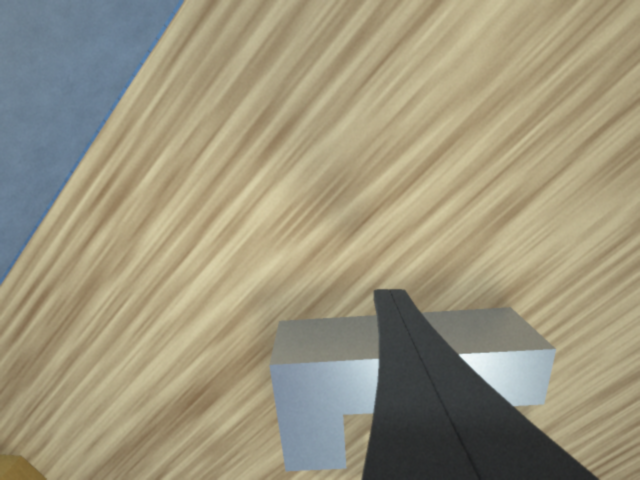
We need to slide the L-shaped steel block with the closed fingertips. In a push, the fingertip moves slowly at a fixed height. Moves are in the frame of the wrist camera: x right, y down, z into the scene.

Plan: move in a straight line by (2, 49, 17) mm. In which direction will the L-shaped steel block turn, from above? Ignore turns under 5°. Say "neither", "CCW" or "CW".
neither
